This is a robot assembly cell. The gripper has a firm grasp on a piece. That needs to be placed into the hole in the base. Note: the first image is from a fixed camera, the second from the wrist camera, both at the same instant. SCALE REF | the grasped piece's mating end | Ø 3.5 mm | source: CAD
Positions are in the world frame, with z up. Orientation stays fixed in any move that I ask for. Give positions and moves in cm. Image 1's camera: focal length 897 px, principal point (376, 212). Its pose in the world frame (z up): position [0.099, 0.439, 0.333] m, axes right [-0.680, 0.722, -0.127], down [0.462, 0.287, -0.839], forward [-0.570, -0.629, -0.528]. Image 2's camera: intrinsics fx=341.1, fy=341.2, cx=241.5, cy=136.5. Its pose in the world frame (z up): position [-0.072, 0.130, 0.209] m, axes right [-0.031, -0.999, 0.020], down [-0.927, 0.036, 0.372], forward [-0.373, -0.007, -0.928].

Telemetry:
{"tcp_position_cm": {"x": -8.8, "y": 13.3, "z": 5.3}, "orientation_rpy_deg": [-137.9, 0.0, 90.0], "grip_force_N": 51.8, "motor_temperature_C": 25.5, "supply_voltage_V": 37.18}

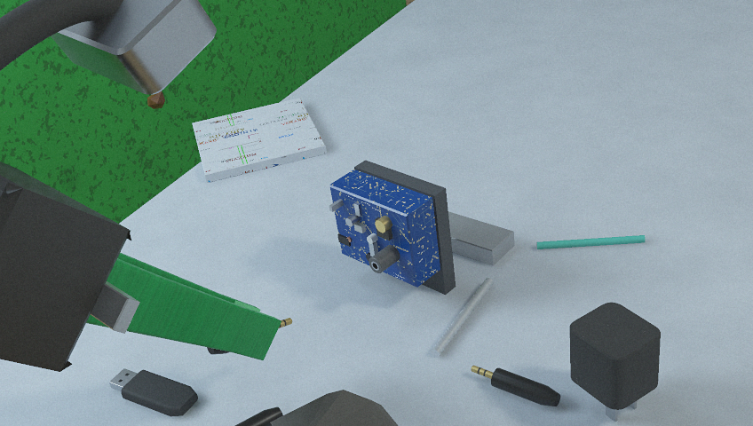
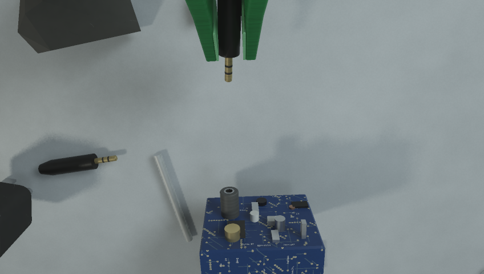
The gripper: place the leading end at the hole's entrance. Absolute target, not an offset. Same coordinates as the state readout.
{"x": -14.9, "y": 13.5, "z": 5.2}
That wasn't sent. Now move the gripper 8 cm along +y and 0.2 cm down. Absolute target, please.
{"x": -8.8, "y": 21.3, "z": 5.1}
